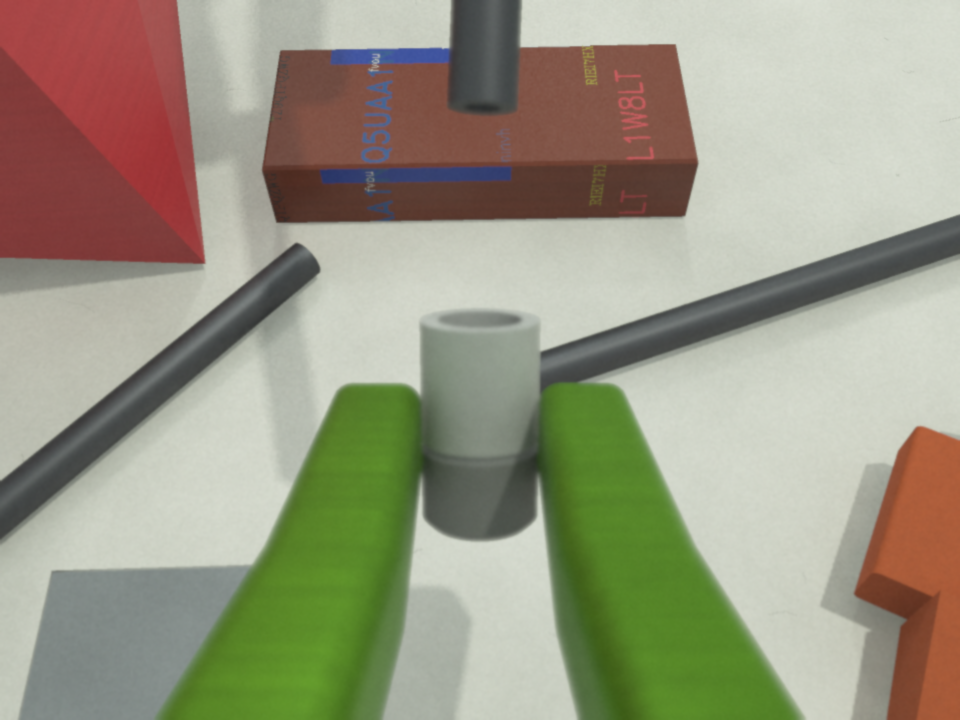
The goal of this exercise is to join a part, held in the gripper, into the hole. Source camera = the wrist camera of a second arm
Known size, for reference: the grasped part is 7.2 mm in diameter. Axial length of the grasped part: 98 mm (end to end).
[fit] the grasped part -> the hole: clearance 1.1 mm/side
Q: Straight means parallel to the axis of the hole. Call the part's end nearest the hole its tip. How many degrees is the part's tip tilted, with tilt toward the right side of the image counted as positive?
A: -2°
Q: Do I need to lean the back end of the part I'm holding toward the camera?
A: Yes.
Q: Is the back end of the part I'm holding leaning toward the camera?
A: No.
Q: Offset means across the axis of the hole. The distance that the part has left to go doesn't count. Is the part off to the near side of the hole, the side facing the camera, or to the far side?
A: near
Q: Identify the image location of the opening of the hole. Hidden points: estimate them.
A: (479, 319)
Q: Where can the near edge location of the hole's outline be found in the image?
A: (479, 328)
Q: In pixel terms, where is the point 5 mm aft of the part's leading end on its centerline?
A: (484, 58)
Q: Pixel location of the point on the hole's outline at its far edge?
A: (480, 311)
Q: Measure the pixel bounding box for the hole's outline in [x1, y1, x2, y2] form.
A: [437, 311, 522, 328]
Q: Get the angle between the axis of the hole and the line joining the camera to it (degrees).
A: 79°
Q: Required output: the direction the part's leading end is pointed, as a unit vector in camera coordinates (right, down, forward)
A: [-0.04, 1.00, 0.05]
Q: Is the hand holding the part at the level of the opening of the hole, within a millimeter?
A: no
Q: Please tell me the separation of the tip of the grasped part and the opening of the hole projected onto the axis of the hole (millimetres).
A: 22.6 mm
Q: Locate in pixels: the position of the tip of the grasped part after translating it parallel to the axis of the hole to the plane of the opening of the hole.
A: (482, 325)
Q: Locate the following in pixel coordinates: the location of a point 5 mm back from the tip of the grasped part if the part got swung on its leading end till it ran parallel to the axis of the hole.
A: (482, 56)
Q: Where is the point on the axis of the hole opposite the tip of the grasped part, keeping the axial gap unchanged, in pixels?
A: (480, 108)
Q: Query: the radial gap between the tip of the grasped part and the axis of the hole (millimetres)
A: 3.2 mm
